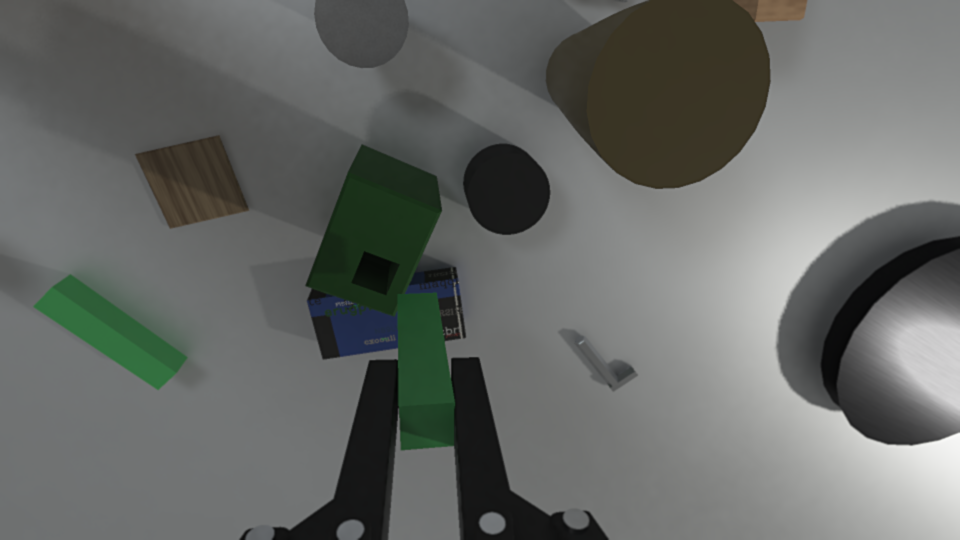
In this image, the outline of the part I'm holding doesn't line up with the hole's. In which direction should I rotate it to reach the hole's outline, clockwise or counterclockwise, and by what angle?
Clockwise, 24°.
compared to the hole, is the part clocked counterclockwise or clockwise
counterclockwise
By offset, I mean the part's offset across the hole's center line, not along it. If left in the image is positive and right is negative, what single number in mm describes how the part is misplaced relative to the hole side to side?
-15.7 mm
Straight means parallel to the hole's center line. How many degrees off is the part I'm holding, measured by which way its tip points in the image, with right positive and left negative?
-2°
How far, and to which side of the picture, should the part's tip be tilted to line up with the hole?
2° to the right
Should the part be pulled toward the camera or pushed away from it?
pulled
